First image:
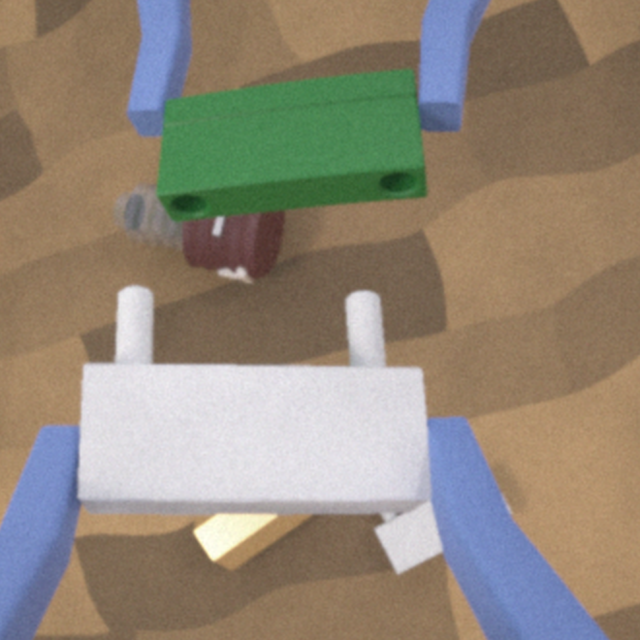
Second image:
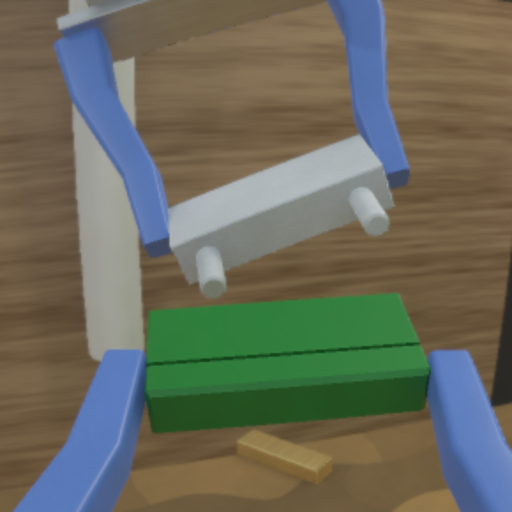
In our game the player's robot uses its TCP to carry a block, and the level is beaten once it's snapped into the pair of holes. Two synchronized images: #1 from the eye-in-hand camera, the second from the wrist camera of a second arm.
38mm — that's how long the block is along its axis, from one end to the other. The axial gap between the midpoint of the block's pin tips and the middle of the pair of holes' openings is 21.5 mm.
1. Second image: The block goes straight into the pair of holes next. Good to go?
No. Tilt the block's tail end 2.7° to the right, pivoting on its leading end. Turn it 18.7° anticlockwise, as seen from its tail end. Move the block 7 mm to the left and 1 mm further from the camera. Then push it straight in.
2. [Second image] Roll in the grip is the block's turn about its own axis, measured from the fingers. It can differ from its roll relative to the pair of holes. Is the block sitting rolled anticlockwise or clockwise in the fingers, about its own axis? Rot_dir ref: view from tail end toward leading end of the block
clockwise
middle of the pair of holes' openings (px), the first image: [291, 194]
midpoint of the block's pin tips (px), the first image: [250, 293]
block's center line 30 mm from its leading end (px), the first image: [254, 459]
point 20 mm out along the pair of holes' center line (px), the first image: [291, 288]
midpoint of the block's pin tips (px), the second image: [295, 257]
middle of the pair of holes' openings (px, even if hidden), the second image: [275, 321]
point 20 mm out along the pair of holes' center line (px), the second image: [265, 269]
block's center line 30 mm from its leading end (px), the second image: [275, 201]
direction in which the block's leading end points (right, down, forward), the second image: [0.15, 0.58, -0.80]
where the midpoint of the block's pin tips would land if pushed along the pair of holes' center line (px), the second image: [309, 311]
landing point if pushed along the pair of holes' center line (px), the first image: [253, 193]
